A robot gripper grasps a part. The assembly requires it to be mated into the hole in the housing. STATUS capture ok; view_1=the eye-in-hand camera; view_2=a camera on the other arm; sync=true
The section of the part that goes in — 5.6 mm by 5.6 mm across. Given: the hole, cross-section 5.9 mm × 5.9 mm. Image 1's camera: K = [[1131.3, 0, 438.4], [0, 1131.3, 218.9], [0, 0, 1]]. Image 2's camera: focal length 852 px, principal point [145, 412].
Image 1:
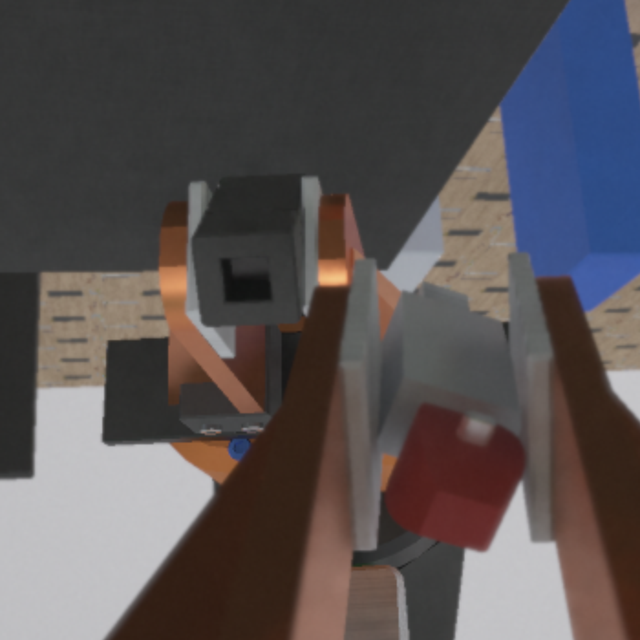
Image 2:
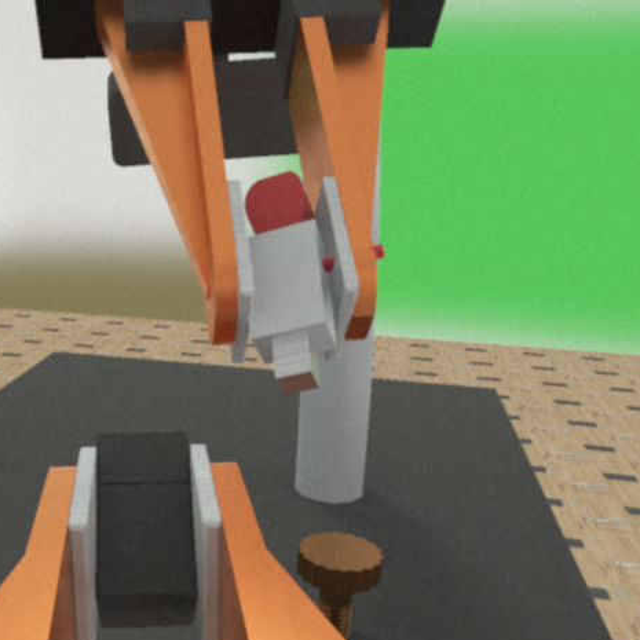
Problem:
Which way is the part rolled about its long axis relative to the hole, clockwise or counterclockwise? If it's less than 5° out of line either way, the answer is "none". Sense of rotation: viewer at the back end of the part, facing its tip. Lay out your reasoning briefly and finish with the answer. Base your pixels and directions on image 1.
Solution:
Across its tip, its midline runs from [414, 300] to [458, 314]
Matched to the hole, that would run from [412, 308] to [460, 305]
So it's rolled about 23° clockwise
=> clockwise
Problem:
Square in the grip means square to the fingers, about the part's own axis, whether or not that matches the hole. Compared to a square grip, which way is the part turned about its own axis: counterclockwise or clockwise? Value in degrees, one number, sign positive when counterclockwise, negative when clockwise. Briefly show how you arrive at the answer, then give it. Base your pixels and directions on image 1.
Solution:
Across its tip, its midline runs from [414, 300] to [458, 314]
Square in the fingers, that would run from [412, 308] to [460, 305]
So it's rolled about 23° clockwise
=> -23
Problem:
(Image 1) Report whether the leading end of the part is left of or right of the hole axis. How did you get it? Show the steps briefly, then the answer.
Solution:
Tip at [436, 307], hole at [246, 280]
Gap along the axis ≈ 11.3 mm
Pushed straight in, it lands at [434, 270]
Its miss has a component of 184.9 px right
Scale that way ≈ 7.9 px/mm
Offset = 184.9 / 7.9 = 23.4 mm
=> right
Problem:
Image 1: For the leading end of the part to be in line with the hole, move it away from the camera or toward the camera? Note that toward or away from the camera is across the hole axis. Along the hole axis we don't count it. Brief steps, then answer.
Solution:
Image 1: tip at [436, 307], hole at [246, 280]
Image 2: tip at [298, 383], hole at [142, 451]
Let g be the gap along the axis, d the offset away from image 1's camera, and s the offset to the right in image 1
s ≈ 23.4 mm
In image 1 it looks -4.0 mm out along the axis: 0.41 g + 0.89 d - 0.18 s = -4.0
In image 2 it looks 9.8 mm out along the axis: 0.88 g + 0.47 d + 0.1 s = 9.8
Solving: g = 11.1 mm, d = -4.9 mm
=> away
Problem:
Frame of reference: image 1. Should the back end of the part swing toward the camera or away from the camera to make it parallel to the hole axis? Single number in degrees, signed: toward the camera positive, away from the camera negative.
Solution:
+1
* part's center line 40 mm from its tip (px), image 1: [459, 514]
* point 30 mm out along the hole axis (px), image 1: [206, 395]
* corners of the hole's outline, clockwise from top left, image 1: [220, 259], [267, 257], [271, 300], [225, 302]
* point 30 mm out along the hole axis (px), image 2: [138, 290]
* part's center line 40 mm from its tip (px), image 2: [277, 188]
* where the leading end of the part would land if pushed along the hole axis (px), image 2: [307, 448]
